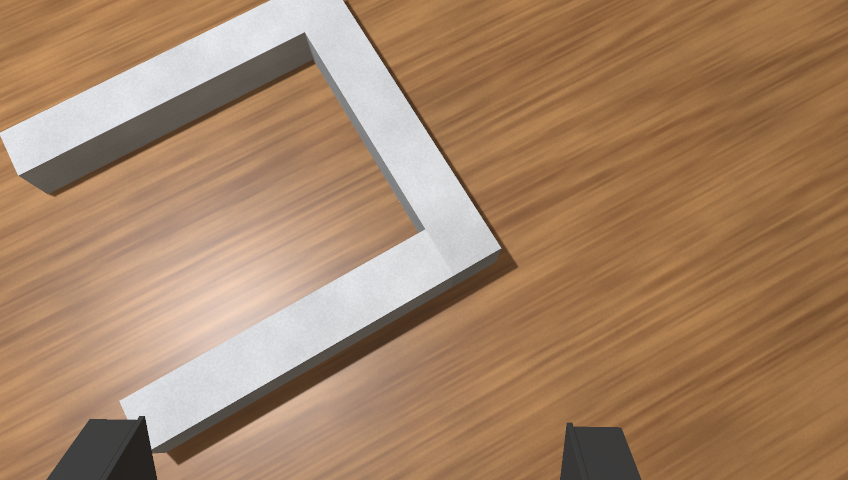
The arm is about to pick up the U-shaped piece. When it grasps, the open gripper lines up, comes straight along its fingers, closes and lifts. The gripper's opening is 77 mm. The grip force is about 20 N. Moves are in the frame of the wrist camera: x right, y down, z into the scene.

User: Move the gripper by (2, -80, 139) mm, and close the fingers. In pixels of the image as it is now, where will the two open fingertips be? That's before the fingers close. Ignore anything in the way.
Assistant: (298, 138) and (493, 140)

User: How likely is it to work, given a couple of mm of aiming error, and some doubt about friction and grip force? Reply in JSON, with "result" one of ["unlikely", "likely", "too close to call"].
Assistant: {"result": "unlikely"}
